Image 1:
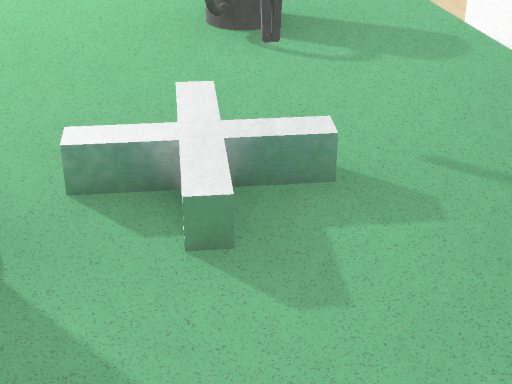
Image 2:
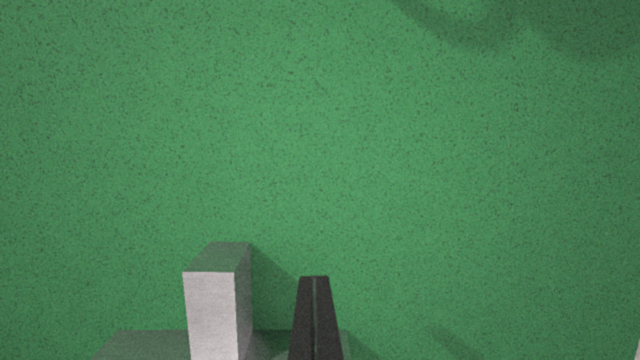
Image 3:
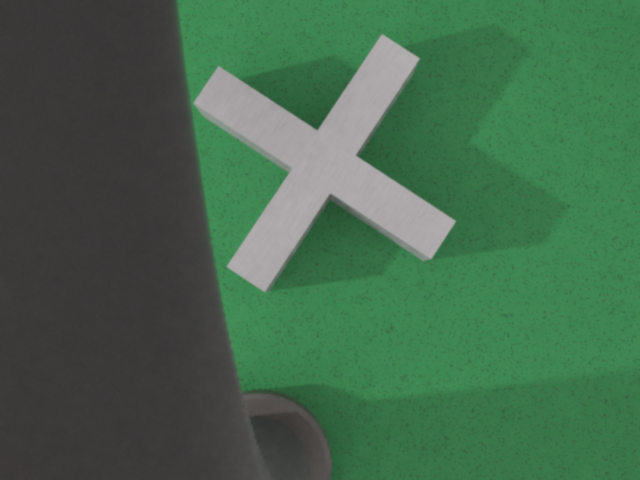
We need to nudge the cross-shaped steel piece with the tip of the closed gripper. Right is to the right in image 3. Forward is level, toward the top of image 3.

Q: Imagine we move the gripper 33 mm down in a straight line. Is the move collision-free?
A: Yes
